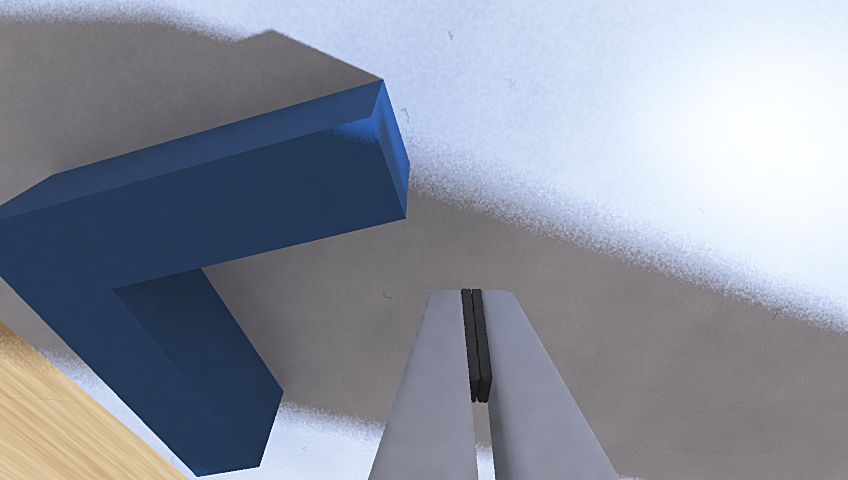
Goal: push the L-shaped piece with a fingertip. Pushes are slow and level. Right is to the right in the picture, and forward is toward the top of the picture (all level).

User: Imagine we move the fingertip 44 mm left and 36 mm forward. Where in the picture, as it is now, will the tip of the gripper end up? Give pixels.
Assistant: [216, 133]

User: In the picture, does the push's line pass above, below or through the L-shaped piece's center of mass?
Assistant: Above it

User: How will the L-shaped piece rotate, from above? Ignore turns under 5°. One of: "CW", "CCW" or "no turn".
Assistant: CCW
